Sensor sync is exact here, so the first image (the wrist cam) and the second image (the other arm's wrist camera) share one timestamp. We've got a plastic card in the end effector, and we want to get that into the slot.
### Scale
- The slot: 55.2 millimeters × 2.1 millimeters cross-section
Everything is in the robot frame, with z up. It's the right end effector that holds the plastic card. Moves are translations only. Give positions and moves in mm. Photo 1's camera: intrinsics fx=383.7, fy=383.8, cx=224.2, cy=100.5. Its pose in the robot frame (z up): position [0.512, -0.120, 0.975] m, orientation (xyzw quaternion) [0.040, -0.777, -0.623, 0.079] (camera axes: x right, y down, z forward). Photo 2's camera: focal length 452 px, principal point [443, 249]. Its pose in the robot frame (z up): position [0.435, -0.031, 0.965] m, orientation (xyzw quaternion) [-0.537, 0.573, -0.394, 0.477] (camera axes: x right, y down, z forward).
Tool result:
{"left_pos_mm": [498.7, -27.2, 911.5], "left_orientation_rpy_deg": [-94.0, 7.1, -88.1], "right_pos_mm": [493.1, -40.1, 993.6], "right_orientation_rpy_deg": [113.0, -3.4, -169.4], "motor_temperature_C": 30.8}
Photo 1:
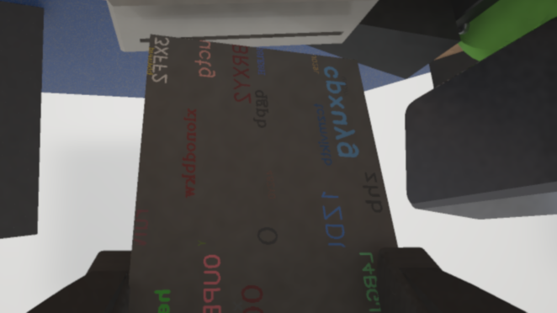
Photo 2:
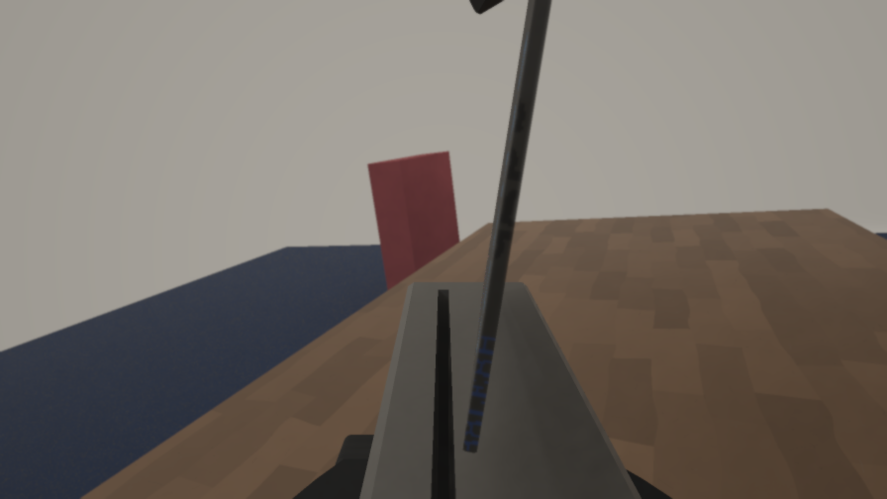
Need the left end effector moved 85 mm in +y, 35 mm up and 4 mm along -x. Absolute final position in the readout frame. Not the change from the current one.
[494.7, 57.8, 946.5]
